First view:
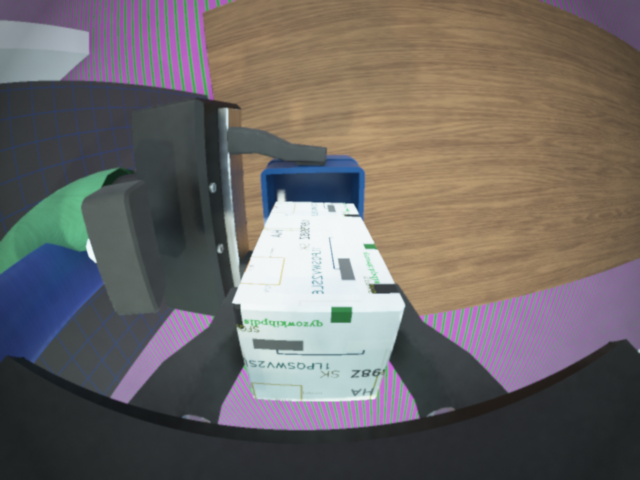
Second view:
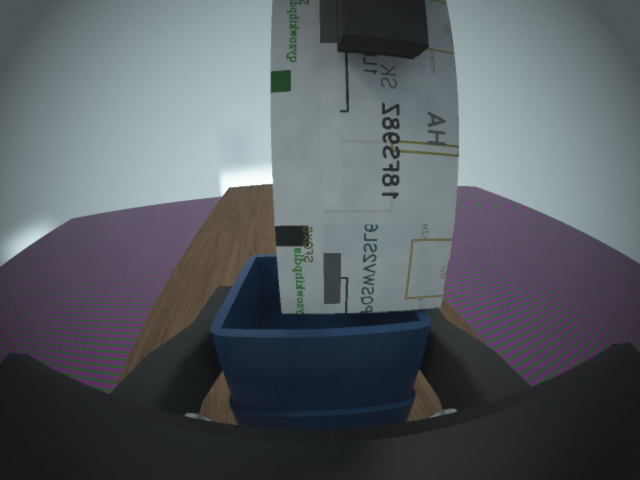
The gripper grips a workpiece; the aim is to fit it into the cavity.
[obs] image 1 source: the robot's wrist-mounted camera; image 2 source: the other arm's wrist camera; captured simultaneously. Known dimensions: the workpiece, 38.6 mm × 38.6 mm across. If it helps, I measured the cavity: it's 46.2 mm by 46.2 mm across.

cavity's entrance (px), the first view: (313,217)
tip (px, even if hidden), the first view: (313,237)
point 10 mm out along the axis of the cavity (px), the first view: (313,224)
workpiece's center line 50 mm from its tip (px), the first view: (315,293)
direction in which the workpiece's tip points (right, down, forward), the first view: [-0.03, -0.40, 0.91]
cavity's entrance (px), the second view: (318,282)
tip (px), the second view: (355,279)
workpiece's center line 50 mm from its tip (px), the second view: (357,104)
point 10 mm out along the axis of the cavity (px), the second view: (317,250)
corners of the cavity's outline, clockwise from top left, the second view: (256,256), (375,253), (421,320), (220,328)
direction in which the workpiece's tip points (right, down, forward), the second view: [0.02, 0.96, 0.30]
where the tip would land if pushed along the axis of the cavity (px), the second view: (355,281)
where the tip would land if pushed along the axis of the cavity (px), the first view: (313,237)
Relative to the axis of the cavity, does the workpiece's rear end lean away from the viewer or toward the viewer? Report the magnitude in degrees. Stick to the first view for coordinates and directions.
0°
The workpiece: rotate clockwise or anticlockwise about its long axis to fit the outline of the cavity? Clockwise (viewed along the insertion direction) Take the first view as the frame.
anticlockwise
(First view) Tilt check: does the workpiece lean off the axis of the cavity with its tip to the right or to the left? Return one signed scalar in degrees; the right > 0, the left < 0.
0
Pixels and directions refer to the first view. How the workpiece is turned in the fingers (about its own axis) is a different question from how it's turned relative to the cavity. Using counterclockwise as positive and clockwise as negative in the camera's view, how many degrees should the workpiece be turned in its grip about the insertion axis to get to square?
+3°
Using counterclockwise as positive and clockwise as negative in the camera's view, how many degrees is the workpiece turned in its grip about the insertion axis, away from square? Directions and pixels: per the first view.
-3°
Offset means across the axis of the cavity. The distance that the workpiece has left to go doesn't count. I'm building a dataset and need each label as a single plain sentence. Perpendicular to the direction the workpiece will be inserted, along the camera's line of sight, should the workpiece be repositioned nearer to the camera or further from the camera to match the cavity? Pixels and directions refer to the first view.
It should be repositioned nearer to the camera.
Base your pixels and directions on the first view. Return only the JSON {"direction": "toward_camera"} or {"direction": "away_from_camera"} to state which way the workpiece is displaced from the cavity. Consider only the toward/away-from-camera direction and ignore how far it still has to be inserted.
{"direction": "away_from_camera"}
